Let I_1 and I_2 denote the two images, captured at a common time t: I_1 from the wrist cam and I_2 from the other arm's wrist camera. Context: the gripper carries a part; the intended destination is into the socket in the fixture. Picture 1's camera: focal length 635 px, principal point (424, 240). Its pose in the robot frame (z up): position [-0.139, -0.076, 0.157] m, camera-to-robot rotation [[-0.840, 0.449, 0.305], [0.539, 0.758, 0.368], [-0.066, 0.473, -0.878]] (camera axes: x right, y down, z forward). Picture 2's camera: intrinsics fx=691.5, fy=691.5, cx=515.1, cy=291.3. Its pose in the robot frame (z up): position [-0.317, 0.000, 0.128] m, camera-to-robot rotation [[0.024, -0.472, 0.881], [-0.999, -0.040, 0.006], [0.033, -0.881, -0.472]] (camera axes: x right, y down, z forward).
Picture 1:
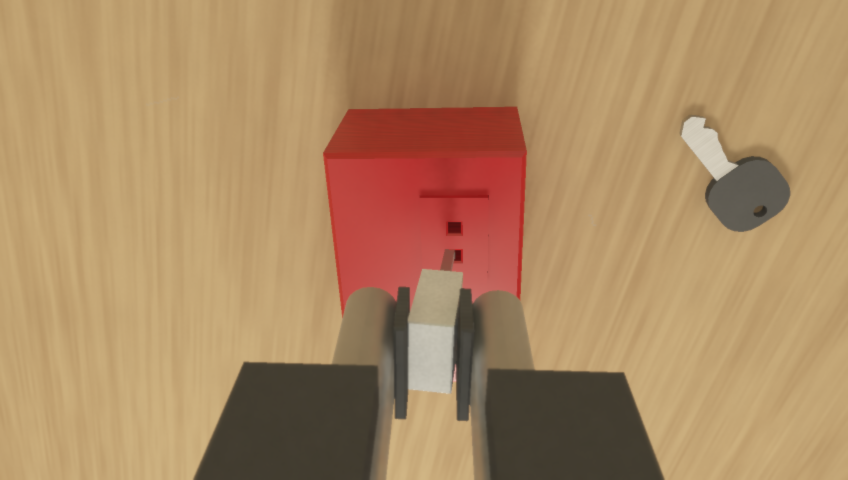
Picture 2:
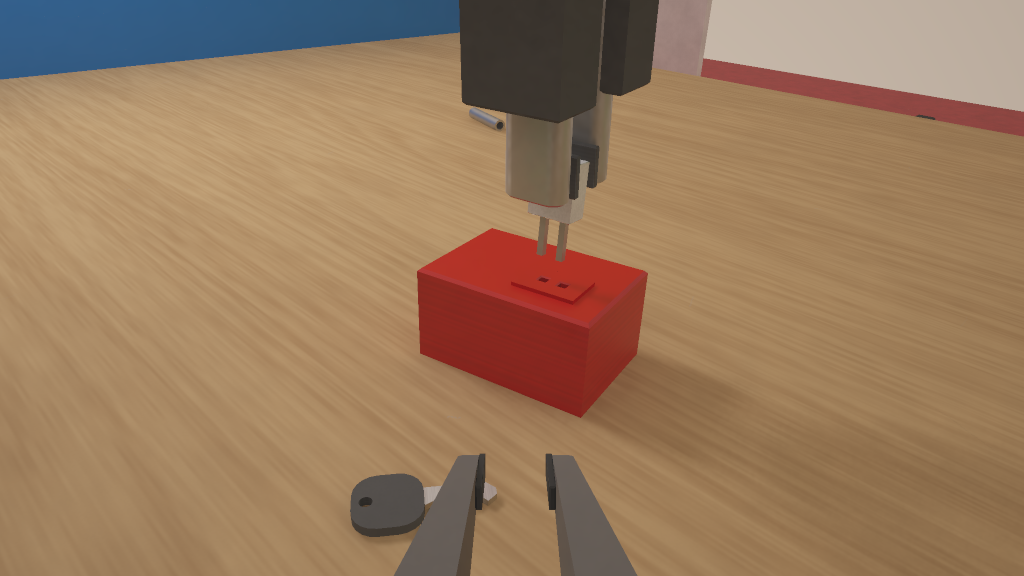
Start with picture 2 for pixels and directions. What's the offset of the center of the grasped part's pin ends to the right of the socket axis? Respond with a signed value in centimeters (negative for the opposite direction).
-0.15
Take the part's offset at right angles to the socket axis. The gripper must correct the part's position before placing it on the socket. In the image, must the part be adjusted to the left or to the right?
To the right
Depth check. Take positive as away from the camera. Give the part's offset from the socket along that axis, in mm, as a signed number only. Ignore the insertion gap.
+2.1
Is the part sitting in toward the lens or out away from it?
out
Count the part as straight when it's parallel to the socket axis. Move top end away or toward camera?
toward
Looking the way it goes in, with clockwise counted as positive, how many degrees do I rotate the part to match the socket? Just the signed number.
-3
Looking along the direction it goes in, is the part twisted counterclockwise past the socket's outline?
No.
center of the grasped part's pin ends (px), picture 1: (449, 267)
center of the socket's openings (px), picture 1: (454, 242)
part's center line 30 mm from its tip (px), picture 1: (433, 341)
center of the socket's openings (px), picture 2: (553, 281)
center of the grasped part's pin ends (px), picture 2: (550, 257)
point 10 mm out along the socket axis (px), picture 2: (554, 256)
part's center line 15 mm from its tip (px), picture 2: (554, 217)
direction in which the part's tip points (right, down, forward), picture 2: [-0.08, 0.91, 0.42]
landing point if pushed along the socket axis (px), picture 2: (549, 279)
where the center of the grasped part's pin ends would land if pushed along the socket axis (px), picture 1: (450, 250)
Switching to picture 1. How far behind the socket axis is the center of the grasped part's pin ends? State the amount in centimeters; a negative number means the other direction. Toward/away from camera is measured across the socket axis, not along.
0.23
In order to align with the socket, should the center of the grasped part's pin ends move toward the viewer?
yes
